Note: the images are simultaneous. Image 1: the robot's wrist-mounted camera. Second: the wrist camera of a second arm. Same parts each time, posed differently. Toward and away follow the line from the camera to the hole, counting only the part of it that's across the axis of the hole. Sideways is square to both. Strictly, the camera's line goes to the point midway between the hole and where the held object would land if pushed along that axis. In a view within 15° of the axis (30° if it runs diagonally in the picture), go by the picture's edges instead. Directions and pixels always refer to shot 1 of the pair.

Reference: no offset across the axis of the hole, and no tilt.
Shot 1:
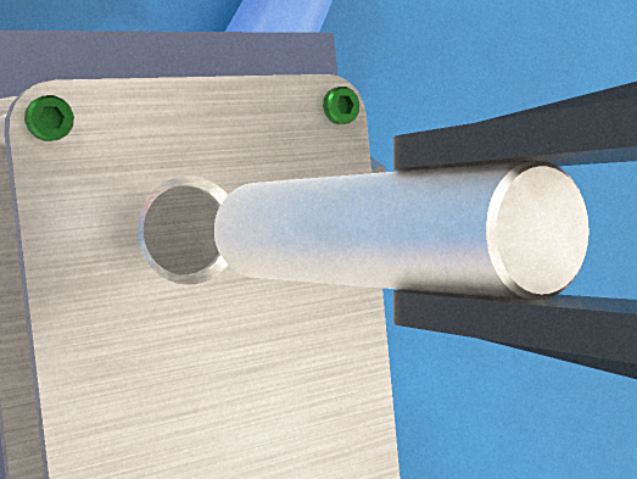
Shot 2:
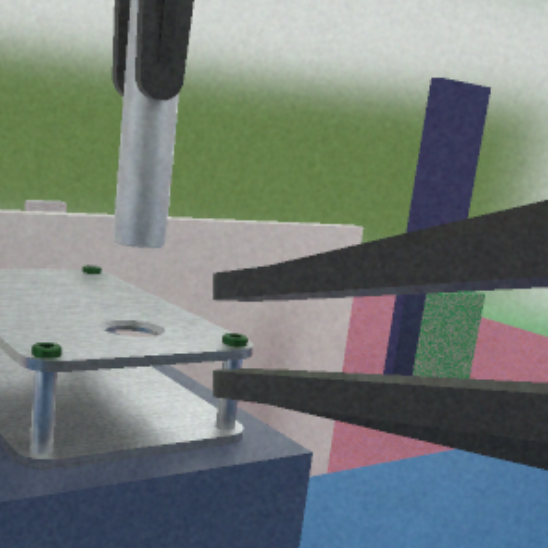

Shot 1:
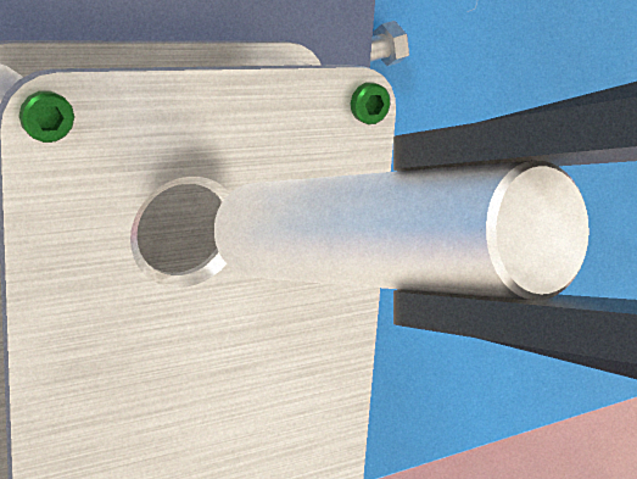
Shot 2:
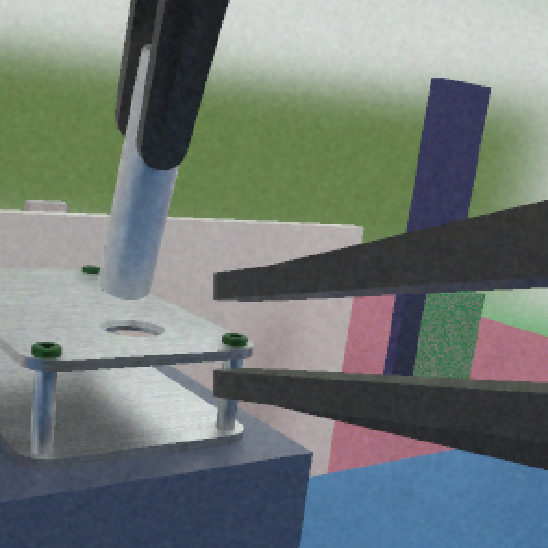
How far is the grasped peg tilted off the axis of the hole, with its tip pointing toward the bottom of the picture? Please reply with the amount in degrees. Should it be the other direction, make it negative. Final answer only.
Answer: 15

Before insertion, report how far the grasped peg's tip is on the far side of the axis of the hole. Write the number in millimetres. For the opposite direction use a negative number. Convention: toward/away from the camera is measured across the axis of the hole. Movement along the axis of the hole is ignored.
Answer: 1.8

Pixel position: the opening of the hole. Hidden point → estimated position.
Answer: (187, 232)

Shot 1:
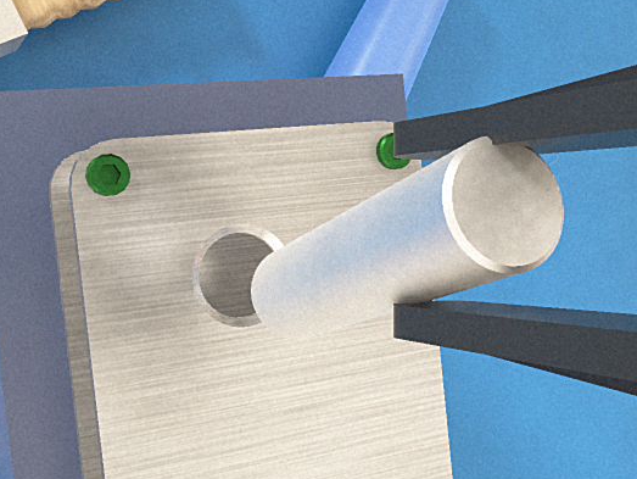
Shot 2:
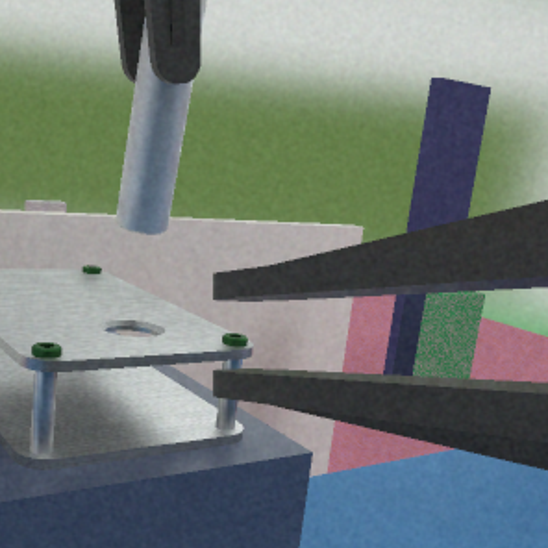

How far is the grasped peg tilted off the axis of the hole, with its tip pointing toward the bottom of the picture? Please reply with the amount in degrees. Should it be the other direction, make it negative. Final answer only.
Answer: 11

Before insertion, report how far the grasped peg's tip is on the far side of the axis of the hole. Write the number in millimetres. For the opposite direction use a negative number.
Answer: -0.5

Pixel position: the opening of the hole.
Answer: (243, 275)

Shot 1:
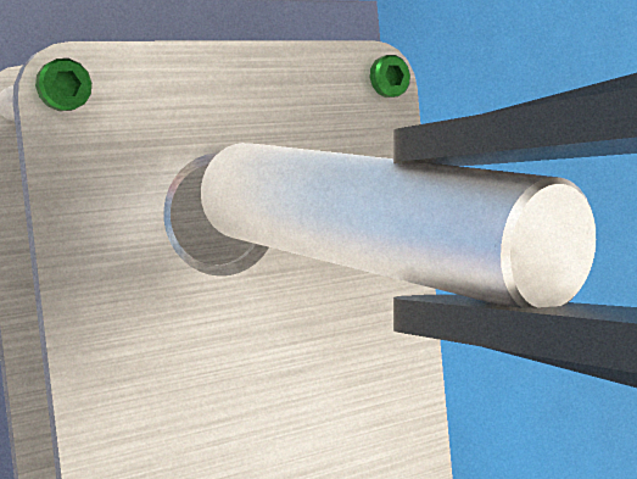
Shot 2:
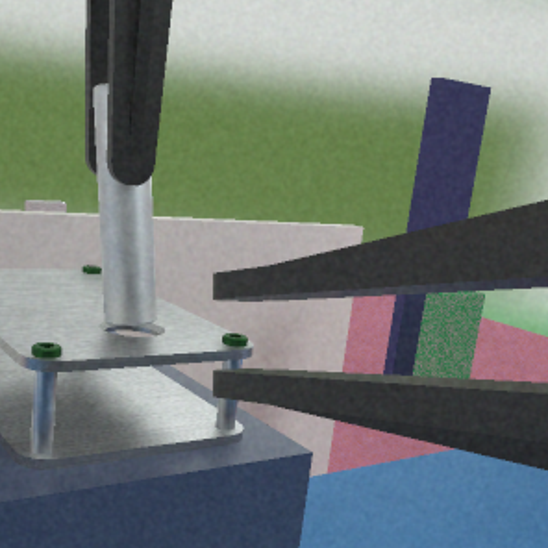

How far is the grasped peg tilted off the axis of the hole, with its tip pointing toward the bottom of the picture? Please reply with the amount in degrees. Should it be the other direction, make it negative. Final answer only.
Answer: -7

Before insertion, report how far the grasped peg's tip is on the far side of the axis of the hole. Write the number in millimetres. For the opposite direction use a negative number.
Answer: 1.9

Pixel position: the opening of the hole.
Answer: (222, 214)

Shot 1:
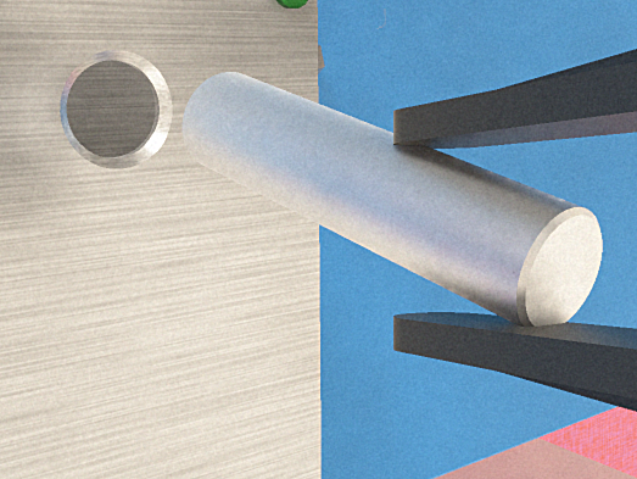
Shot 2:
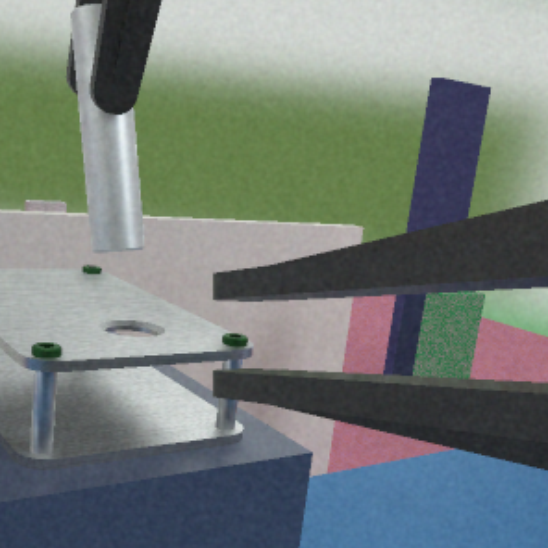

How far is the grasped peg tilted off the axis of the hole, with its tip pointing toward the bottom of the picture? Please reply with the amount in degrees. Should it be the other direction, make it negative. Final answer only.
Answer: -10

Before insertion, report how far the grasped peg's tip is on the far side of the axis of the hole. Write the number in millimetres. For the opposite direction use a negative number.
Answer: 5.3

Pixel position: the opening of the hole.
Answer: (118, 110)
